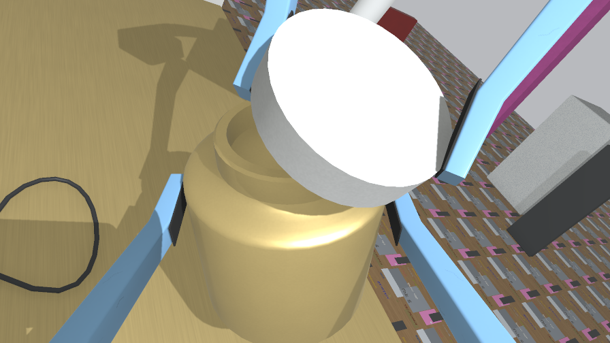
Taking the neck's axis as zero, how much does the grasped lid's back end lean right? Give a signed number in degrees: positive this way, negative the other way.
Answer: +24
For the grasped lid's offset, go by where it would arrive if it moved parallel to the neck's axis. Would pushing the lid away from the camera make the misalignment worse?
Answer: No
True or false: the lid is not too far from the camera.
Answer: True
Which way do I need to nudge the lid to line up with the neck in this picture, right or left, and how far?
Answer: Left, 17.4 mm
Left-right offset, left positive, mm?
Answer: -17.4 mm
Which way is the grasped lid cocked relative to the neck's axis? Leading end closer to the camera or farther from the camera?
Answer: Farther
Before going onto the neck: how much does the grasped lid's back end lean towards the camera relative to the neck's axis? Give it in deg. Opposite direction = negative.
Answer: +18
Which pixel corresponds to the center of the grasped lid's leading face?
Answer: (342,118)
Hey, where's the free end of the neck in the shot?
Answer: (287,130)
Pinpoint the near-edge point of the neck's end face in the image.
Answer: (281,177)
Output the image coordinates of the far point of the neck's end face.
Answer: (292,93)
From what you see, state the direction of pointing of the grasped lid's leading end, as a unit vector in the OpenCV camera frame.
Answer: [-0.42, 0.42, 0.80]
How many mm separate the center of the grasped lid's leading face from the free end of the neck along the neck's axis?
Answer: 15.1 mm
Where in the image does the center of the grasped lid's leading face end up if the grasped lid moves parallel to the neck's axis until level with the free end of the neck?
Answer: (337,157)
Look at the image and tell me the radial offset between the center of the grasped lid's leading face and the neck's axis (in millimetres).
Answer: 22.0 mm
